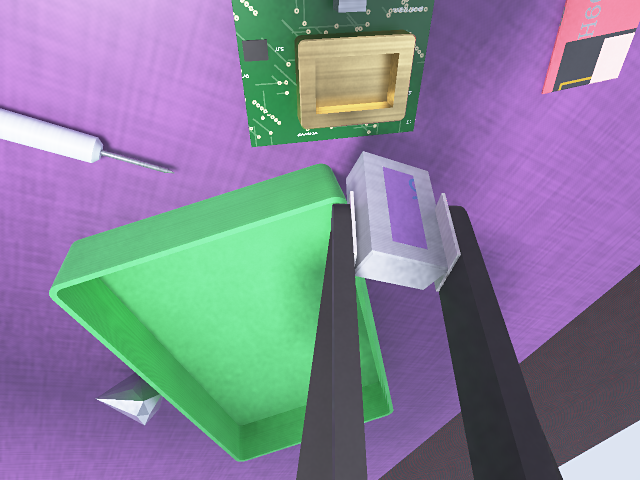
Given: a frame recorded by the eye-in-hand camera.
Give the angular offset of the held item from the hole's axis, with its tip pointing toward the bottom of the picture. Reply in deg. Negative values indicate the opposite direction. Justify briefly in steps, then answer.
Tip at (386, 173)
30 mm back along its center line: (396, 249)
If it were straight, that would be at (425, 228)
The difference has a component of 22.0 px toward the bottom of the picture
At about 2.88 px/mm, that's 22.0 / 2.88 = 7.6 mm
Its rear end leans asin(7.6 / 30) = 15° that way, so its tip points toward the top of the picture
Final answer: -15
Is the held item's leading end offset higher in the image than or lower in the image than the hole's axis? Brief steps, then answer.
Tip at (386, 173), hole at (356, 84)
Gap along the axis ≈ 27.7 mm
Pushed straight in, it lands at (361, 138)
Its miss has a component of 55.2 px toward the bottom of the picture
Scale that way ≈ 2.7 px/mm
Offset = 55.2 / 2.7 = 20.4 mm
Final answer: Lower
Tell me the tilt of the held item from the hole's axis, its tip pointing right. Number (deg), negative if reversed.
12
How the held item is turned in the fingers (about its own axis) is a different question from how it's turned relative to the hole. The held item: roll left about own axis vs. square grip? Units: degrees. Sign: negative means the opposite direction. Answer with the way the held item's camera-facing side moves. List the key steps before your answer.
Across its tip, its midline runs from (355, 164) to (415, 182)
Square in the fingers, that would run from (352, 173) to (419, 174)
So it's rolled about 20° right
Final answer: -20
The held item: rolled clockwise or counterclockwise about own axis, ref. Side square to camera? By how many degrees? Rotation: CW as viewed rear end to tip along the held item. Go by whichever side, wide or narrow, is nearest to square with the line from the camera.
Clockwise, 35°
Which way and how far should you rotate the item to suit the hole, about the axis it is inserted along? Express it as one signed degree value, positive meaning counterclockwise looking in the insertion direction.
+20°
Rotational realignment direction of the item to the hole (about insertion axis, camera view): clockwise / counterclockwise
counterclockwise
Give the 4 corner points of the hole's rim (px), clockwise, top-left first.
(315, 58), (399, 52), (392, 107), (315, 114)
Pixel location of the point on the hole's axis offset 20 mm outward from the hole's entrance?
(374, 104)
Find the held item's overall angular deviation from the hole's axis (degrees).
19°
